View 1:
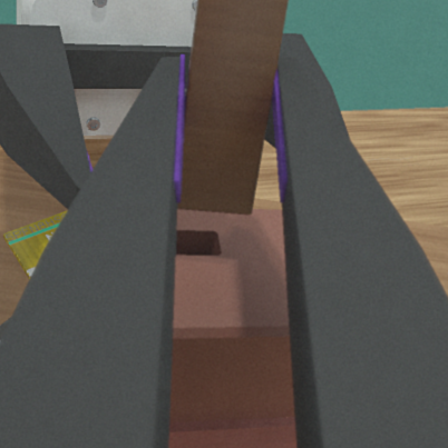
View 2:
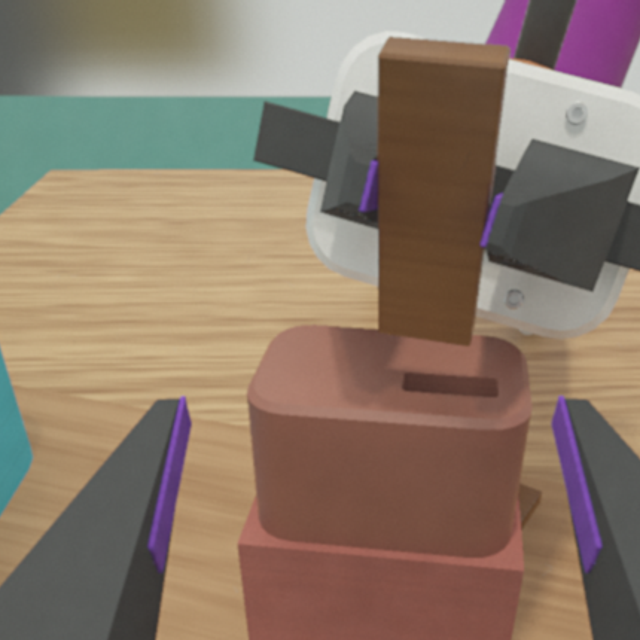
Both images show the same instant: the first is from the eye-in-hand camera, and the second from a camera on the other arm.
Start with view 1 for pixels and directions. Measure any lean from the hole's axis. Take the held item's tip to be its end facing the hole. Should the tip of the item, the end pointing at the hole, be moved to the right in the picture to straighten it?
No

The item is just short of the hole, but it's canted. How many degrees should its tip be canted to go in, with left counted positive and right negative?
+5°

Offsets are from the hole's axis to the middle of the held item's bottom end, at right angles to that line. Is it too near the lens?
No

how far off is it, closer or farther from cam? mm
farther, 1.6 mm

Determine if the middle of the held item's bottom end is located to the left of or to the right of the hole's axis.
Right

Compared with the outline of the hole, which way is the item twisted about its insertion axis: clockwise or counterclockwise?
It's twisted clockwise.

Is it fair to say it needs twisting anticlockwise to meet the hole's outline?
Yes

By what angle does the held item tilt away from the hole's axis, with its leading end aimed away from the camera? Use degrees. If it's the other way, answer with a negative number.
-15

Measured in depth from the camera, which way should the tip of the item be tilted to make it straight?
Away from the camera
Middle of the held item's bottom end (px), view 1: (211, 206)
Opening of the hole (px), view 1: (180, 242)
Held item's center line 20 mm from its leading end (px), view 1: (225, 111)
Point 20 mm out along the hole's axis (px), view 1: (196, 168)
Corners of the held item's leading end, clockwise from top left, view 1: (174, 196), (246, 203), (249, 215), (174, 208)
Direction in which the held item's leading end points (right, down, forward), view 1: [-0.13, 0.94, 0.32]
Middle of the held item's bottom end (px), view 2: (426, 330)
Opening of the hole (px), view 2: (450, 384)
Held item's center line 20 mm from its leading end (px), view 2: (433, 226)
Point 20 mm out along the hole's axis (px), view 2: (459, 275)
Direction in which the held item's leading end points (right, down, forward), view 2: [0.02, 0.63, 0.77]
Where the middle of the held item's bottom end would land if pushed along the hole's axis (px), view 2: (423, 383)
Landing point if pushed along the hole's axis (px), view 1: (202, 241)
